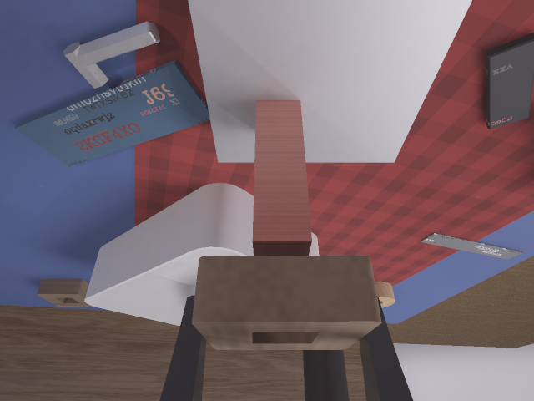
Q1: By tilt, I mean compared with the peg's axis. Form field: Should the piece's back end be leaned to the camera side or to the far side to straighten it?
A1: The back end should be leaned 2° to the camera side.
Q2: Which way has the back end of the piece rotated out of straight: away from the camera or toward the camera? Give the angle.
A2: Away from the camera, 2°
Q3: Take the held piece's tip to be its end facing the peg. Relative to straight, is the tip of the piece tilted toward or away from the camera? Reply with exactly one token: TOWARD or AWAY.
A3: TOWARD
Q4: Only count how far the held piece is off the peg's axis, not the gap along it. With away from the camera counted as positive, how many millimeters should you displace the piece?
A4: -4 mm
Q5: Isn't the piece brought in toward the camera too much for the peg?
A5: No
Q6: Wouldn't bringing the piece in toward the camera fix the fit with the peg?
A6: Yes
